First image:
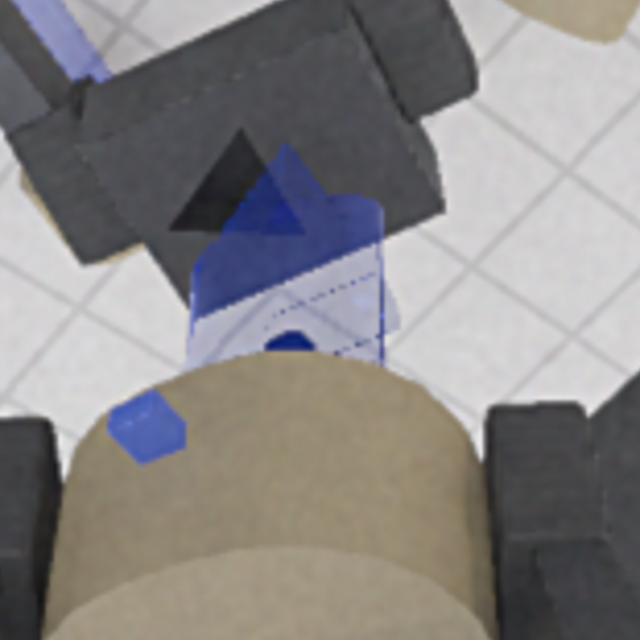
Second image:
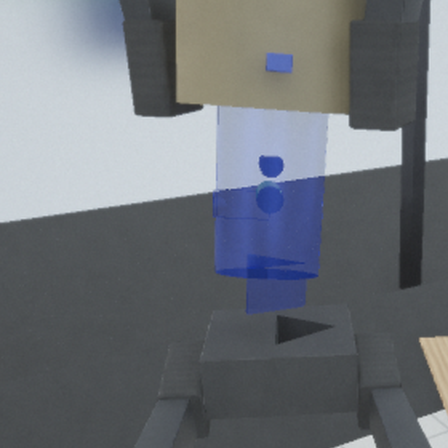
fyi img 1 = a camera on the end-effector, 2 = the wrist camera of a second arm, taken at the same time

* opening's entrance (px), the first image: (238, 198)
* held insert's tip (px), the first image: (287, 201)
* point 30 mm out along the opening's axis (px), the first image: (236, 339)
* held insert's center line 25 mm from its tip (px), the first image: (282, 346)
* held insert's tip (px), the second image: (265, 305)
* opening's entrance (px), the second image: (296, 328)
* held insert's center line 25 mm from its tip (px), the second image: (269, 203)
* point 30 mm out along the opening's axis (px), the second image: (289, 211)
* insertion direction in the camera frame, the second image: [0.03, 0.91, 0.42]
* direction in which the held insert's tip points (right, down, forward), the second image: [-0.07, 0.95, 0.31]
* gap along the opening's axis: 7 mm
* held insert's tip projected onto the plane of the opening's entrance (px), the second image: (267, 330)
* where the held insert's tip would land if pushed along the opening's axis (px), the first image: (287, 172)
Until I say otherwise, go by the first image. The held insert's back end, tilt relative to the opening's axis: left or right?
left
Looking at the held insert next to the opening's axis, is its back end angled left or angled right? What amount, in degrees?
2 degrees left
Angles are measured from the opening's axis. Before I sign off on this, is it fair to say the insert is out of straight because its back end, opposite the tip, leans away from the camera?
Yes
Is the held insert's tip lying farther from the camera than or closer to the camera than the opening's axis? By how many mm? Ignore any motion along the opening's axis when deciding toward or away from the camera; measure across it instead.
4 mm closer
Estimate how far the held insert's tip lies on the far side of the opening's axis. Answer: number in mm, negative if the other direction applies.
-4
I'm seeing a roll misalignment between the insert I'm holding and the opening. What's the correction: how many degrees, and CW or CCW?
3° CW
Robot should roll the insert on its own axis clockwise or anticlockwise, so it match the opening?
clockwise
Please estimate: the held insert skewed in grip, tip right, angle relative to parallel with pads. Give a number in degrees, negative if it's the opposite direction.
1
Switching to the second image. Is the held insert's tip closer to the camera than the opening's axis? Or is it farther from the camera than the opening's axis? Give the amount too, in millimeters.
0 mm
